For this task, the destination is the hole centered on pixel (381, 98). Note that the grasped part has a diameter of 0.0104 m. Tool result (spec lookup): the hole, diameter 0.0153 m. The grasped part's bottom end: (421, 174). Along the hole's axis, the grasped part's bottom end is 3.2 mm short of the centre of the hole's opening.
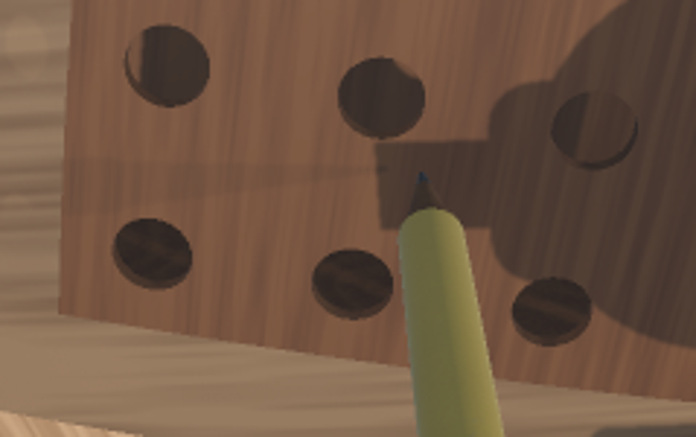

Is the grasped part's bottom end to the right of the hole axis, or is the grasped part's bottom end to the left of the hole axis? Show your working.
Leading end at (421, 174), hole at (381, 98)
Gap along the axis ≈ 3.2 mm
Pushed straight in, it lands at (422, 166)
Its miss has a component of 44.8 px to the right
Scale that way ≈ 5.76 px/mm
Offset = 44.8 / 5.76 = 7.8 mm
=> Right
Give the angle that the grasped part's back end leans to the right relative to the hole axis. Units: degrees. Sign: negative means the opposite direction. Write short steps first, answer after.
Leading end at (421, 174)
50 mm back along its center line: (443, 322)
If it were straight, that would be at (418, 330)
The difference has a component of 24.8 px to the right
At about 7.18 px/mm, that's 24.8 / 7.18 = 3.5 mm
Its back end leans asin(3.5 / 50) = 4° that way, so its leading end points to the left
=> +4
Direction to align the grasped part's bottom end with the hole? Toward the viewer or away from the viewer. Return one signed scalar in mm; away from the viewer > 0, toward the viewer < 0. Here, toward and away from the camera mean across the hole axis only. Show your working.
Leading end at (421, 174), hole at (381, 98)
Gap along the axis ≈ 3.2 mm
Pushed straight in, it lands at (422, 166)
Its miss has a component of 65.2 px away from the viewer
Scale that way ≈ 5.27 px/mm
Offset = 65.2 / 5.27 = 12.4 mm
=> -12.4
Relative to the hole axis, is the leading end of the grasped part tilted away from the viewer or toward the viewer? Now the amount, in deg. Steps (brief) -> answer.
Leading end at (421, 174)
50 mm back along its center line: (443, 322)
If it were straight, that would be at (418, 330)
The difference has a component of 8.6 px toward the viewer
At about 6.05 px/mm, that's 8.6 / 6.05 = 1.4 mm
Its back end leans asin(1.4 / 50) = 2° that way, so its leading end points away from the viewer
=> 2° away
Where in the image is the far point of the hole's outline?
(379, 139)
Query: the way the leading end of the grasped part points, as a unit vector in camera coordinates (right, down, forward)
[-0.10, -0.38, 0.92]
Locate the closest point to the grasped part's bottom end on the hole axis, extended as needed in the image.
(380, 106)
